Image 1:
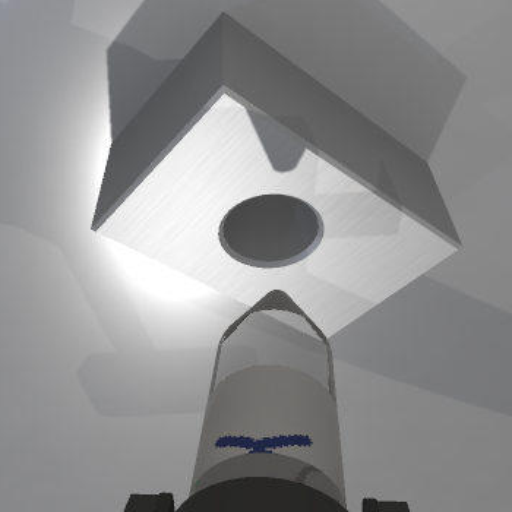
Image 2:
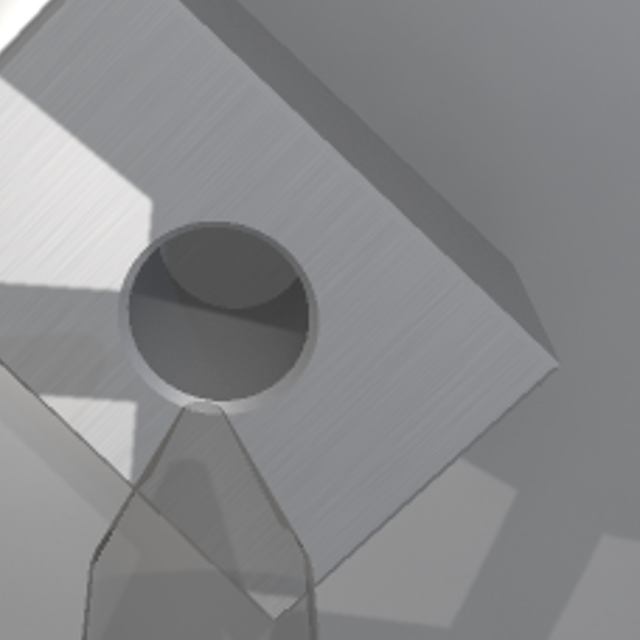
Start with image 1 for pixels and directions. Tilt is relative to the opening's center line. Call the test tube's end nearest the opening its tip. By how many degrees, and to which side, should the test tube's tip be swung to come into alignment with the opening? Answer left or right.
4.3 degrees, left
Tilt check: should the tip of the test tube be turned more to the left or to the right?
left
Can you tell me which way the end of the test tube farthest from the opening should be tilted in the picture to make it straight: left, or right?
Right
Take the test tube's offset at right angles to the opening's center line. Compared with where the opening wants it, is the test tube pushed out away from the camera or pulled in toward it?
Pulled in
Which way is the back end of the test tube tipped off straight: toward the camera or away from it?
The back end is tipped toward the camera.
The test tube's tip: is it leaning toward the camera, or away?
away
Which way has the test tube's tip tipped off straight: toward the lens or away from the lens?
Away from the lens, by 19.5°.
